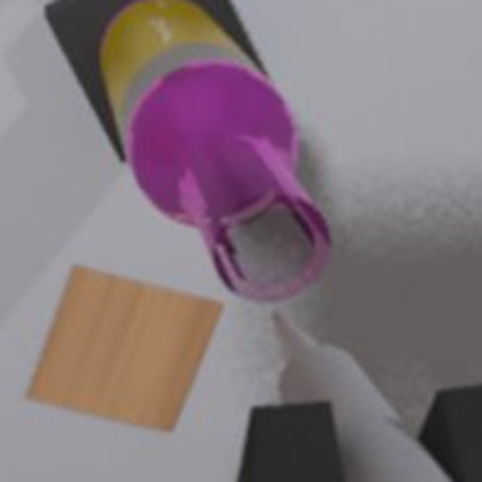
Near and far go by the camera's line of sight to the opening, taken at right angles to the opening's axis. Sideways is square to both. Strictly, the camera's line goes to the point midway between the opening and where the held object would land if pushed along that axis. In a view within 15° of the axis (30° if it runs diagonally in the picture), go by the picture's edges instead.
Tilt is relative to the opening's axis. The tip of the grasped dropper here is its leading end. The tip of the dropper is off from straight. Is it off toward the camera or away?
away
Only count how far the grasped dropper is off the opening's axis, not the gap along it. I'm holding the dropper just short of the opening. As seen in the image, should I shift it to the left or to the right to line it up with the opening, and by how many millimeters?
To the right, 3.3 mm
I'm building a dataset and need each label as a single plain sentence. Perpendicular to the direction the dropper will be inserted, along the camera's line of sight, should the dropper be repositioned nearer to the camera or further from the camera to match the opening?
It should be repositioned nearer to the camera.
